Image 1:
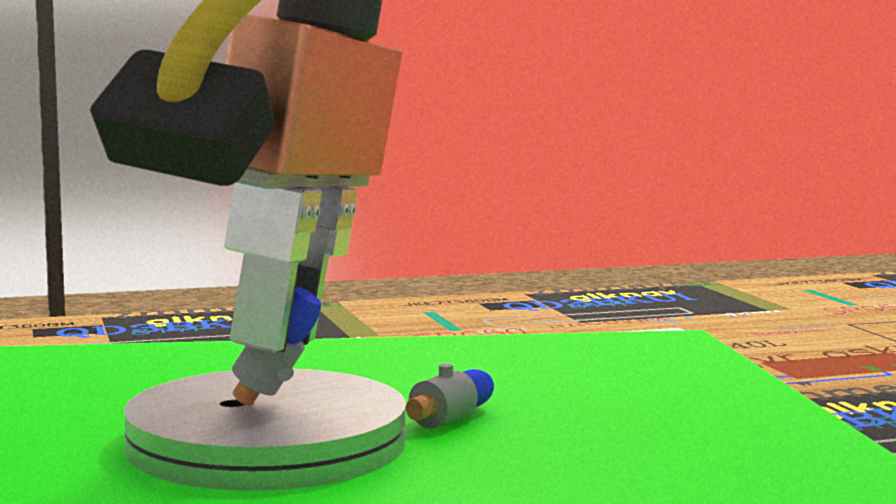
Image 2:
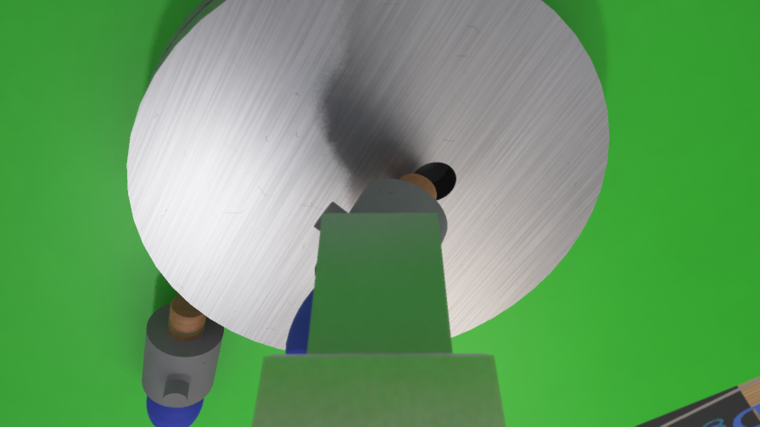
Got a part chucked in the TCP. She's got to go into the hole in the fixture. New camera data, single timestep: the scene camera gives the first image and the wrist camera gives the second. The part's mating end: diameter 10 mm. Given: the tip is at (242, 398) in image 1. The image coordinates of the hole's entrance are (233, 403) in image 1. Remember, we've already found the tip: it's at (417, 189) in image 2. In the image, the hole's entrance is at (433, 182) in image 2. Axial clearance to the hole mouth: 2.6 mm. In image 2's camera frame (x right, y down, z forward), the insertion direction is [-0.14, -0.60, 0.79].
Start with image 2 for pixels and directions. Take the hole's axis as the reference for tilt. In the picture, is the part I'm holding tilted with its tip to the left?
No

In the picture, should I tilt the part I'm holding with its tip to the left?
Yes

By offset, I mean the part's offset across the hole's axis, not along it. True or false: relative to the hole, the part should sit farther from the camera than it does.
True

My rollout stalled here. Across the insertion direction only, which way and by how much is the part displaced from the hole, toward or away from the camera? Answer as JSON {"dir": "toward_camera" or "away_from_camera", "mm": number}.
{"dir": "toward_camera", "mm": 2}
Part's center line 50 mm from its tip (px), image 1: (305, 300)
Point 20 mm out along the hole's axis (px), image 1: (232, 356)
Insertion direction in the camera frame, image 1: [-0.01, 0.98, 0.17]
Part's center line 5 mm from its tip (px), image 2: (409, 202)
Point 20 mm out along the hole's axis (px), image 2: (453, 233)
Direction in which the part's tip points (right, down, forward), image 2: [0.39, -0.66, 0.65]
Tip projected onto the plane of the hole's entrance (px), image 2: (415, 183)
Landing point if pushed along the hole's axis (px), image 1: (242, 404)
